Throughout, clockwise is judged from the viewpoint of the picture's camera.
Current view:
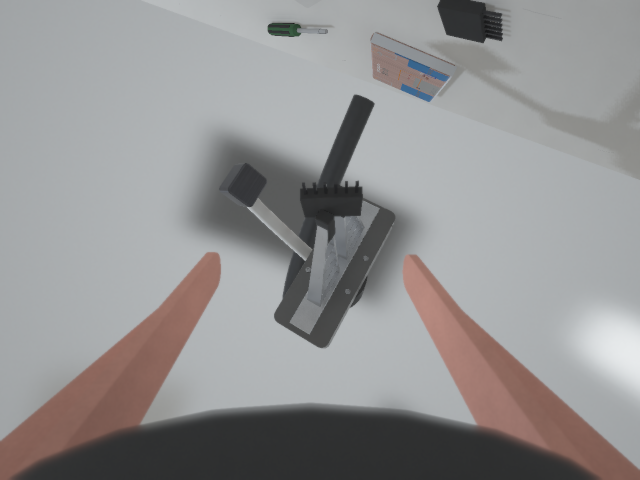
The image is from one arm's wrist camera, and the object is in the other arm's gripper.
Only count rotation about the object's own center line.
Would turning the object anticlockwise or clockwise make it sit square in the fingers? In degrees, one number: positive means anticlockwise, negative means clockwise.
-30
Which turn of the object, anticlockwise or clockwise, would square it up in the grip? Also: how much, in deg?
30° clockwise
